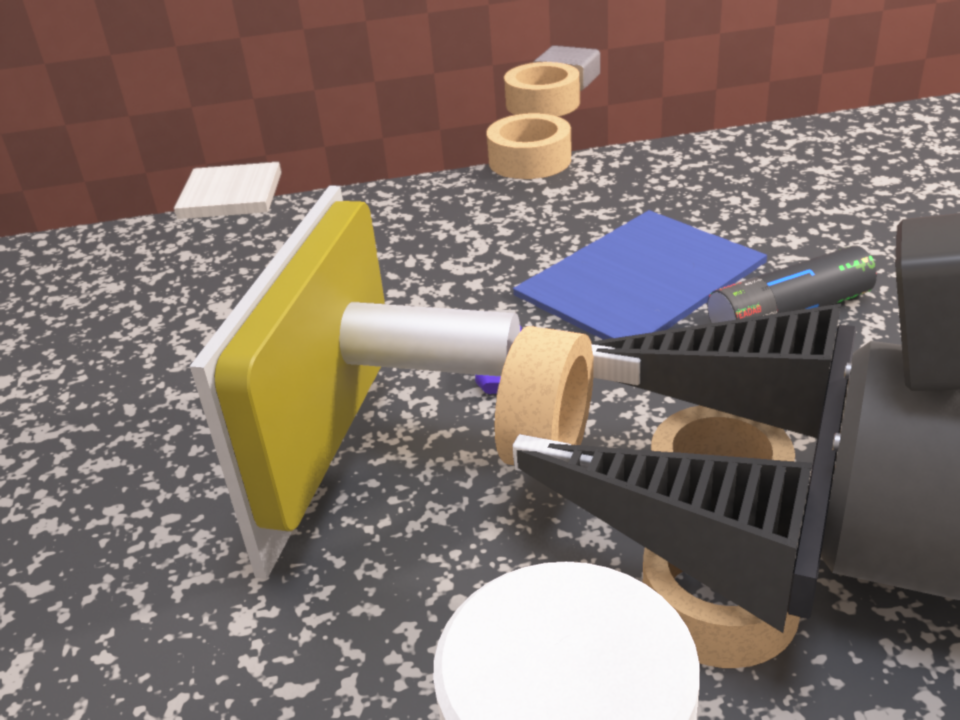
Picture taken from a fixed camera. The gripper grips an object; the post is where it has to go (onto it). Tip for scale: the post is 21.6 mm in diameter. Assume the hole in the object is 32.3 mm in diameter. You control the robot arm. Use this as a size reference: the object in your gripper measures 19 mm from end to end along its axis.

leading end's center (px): (519, 395)
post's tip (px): (513, 345)
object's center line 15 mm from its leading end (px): (563, 402)
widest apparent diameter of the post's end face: 64 px
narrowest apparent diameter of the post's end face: 13 px
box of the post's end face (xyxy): [506, 313, 520, 377]
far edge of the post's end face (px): (519, 346)
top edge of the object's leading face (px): (530, 326)
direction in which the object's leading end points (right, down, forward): [-0.93, -0.15, 0.34]
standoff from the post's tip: 4.5 mm
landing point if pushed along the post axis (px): (506, 393)
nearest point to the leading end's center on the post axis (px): (526, 346)
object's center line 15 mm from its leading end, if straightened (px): (564, 399)
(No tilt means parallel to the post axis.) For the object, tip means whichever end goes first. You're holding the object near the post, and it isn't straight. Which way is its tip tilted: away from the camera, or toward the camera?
away
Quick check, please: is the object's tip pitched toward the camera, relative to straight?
No
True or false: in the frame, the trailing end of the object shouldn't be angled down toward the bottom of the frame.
True
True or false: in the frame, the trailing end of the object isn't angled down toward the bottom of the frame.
False
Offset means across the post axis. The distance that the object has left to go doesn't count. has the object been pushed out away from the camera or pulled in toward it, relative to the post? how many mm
pulled in toward the camera, 5.4 mm
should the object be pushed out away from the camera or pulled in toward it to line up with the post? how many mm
pushed out away from the camera, 5.4 mm
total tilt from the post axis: 8°
